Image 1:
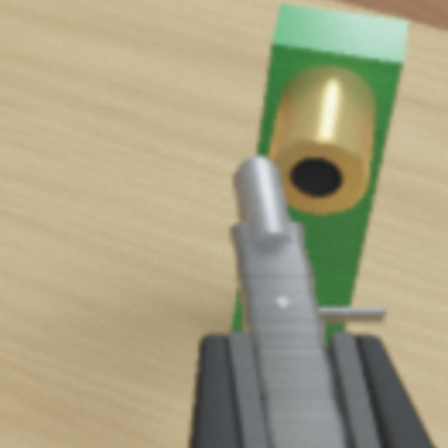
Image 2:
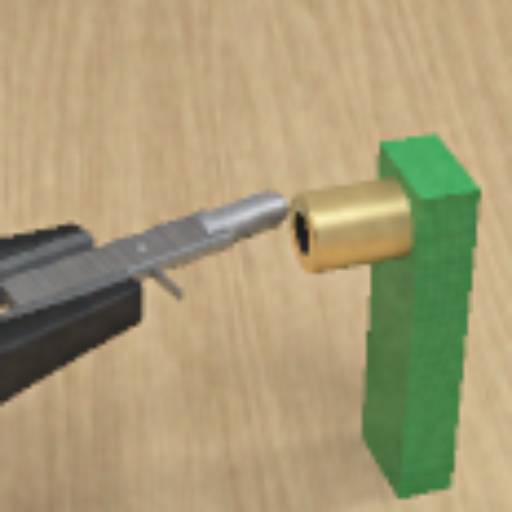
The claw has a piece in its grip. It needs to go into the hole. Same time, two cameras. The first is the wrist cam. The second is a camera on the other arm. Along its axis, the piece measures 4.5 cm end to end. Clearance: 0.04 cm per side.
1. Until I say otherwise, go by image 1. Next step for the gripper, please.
Swing the piece's rear end 15° to the left, pivoting on its tip. Move the piece 7.6 mm to the right. Then slide it straight in.
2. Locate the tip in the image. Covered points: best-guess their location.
[254, 168]
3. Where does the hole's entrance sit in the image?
[316, 177]
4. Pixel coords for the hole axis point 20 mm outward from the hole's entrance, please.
[298, 290]
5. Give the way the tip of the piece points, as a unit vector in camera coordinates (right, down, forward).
[0.00, -0.65, 0.76]
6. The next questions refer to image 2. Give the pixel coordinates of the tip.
[280, 205]
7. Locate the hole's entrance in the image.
[301, 234]
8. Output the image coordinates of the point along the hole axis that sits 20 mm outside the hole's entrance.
[170, 256]
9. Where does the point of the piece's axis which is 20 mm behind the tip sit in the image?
[165, 247]
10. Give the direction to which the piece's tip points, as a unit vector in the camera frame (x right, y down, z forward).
[0.80, -0.30, 0.53]
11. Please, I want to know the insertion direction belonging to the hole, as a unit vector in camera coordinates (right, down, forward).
[0.92, -0.16, 0.35]
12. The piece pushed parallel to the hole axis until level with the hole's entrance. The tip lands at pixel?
[284, 205]
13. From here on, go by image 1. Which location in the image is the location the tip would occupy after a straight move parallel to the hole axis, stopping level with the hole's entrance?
[255, 165]
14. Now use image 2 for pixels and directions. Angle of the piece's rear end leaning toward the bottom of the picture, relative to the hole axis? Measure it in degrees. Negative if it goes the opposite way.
9
